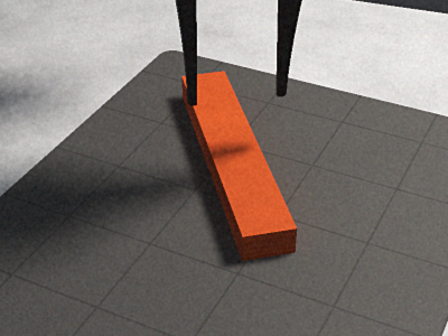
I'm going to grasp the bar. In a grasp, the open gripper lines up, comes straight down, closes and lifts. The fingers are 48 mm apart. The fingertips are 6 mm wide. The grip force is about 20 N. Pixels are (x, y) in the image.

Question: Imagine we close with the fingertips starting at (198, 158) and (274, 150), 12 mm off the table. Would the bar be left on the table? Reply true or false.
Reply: false
